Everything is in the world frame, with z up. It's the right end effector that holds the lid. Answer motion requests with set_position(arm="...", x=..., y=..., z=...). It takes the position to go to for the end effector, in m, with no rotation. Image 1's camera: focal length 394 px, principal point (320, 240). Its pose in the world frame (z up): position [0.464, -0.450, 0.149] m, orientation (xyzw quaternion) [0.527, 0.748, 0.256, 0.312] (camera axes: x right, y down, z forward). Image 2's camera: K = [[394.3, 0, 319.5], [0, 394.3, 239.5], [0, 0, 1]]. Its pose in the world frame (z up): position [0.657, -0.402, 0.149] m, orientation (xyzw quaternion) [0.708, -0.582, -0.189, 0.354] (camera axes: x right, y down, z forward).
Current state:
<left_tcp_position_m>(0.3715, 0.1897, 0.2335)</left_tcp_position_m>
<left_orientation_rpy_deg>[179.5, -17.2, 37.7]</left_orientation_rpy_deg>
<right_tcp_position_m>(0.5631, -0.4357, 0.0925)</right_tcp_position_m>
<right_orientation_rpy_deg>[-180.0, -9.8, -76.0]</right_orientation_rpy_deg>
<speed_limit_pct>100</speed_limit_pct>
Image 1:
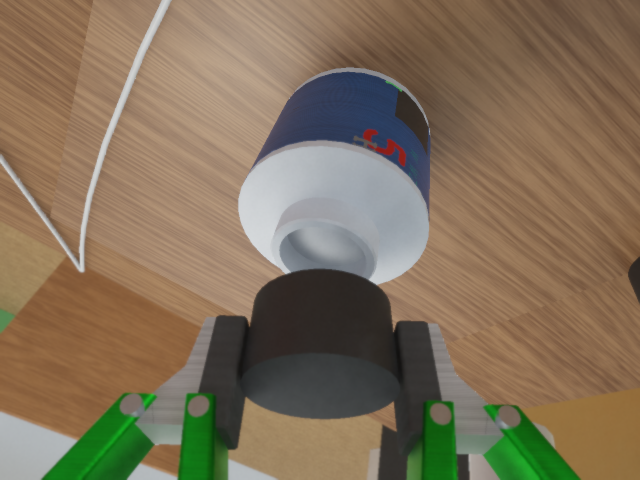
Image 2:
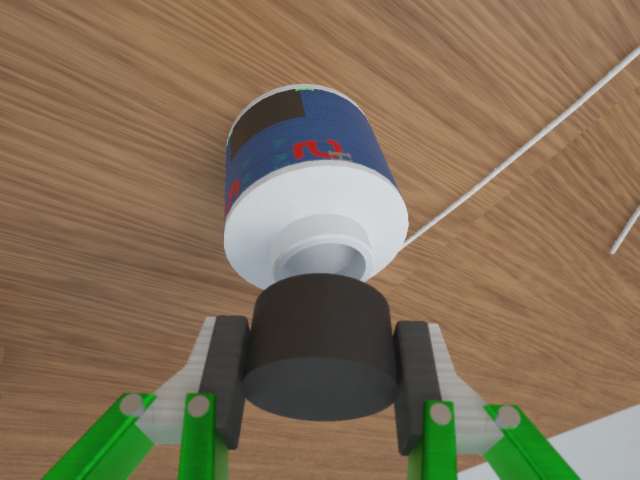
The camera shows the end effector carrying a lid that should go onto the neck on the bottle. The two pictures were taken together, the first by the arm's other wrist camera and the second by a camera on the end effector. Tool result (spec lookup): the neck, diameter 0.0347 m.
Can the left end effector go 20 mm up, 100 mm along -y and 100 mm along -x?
set_position(arm="left", x=0.2715, y=0.0897, z=0.2535)
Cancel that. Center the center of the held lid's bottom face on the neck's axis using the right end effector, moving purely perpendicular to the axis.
set_position(arm="right", x=0.5616, y=-0.4396, z=0.0925)
